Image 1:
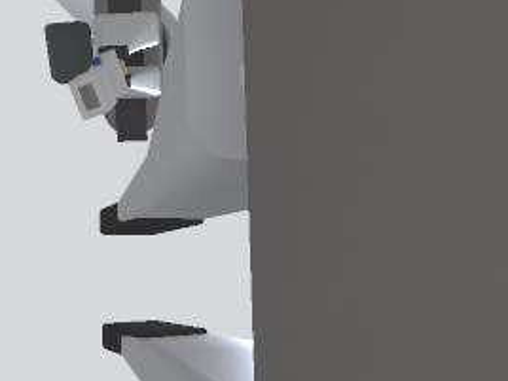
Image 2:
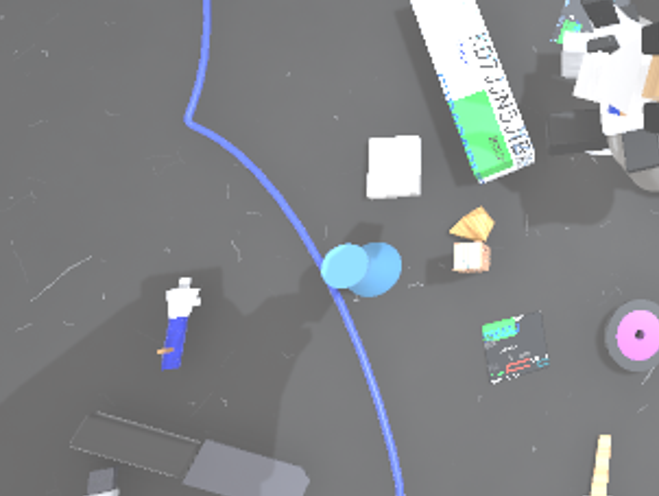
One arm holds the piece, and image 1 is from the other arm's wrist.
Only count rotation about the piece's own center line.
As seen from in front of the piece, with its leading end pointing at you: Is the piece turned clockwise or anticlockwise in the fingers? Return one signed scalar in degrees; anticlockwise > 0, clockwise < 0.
17
